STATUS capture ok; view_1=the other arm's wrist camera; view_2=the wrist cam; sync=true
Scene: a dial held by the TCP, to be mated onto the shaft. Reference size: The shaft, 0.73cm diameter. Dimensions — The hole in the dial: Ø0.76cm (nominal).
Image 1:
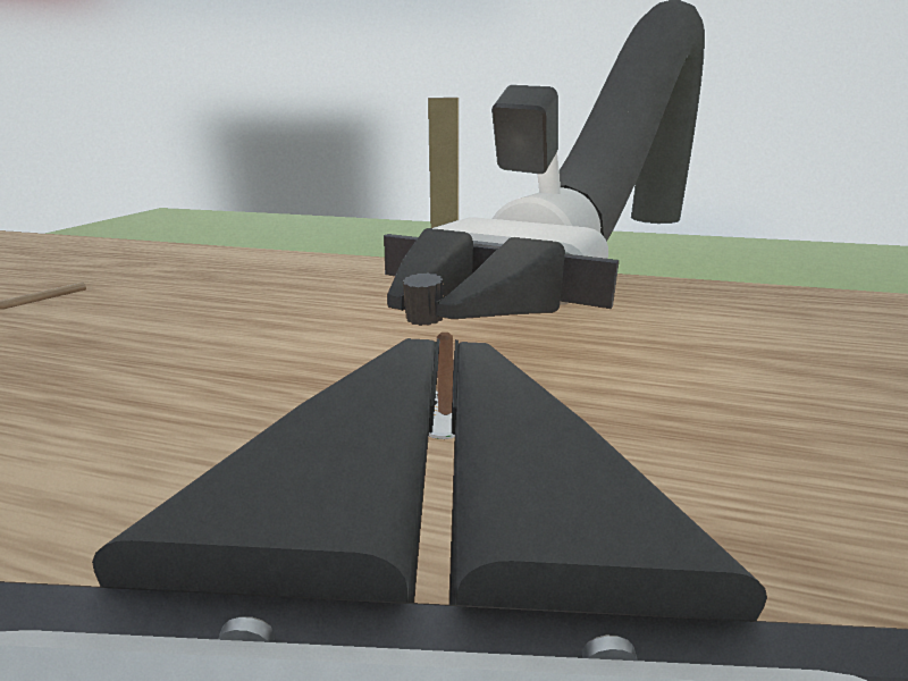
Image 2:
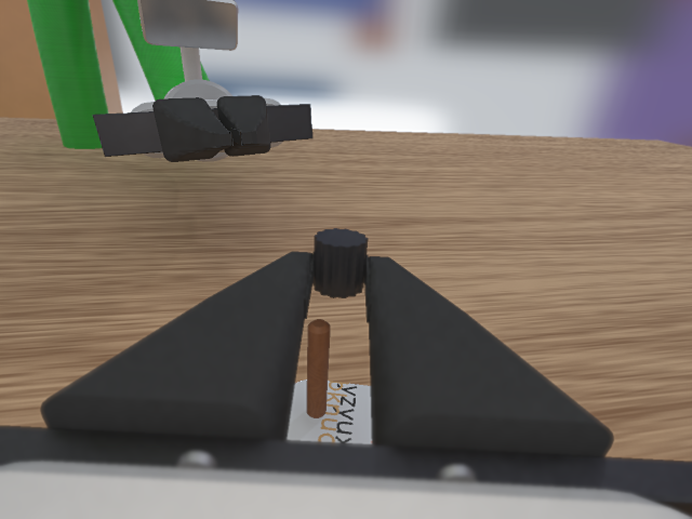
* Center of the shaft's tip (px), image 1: (444, 333)
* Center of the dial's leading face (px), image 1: (425, 317)
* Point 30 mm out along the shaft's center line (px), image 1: (444, 267)
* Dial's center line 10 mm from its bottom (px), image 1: (423, 295)
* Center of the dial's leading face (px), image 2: (338, 286)
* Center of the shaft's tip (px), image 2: (319, 323)
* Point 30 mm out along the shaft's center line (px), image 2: (322, 236)
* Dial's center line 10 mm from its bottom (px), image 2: (340, 257)
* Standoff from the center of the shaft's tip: 9.4 mm
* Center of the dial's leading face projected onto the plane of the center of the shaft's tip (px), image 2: (336, 310)
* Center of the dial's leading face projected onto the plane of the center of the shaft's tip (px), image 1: (425, 337)
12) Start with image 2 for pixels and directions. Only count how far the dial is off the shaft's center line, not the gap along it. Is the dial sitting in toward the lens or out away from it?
out
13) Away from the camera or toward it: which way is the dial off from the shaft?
away
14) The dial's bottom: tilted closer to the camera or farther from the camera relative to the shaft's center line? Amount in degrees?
4.0 degrees closer
